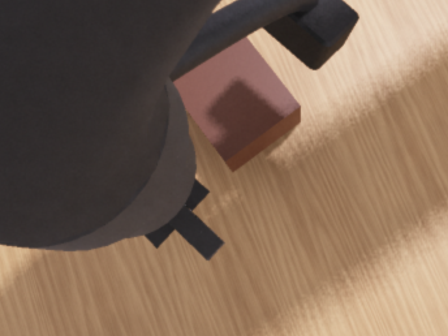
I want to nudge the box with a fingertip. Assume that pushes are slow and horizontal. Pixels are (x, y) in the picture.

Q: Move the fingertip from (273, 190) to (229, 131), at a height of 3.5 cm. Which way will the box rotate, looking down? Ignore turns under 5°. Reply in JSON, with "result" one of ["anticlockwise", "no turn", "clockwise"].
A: {"result": "clockwise"}
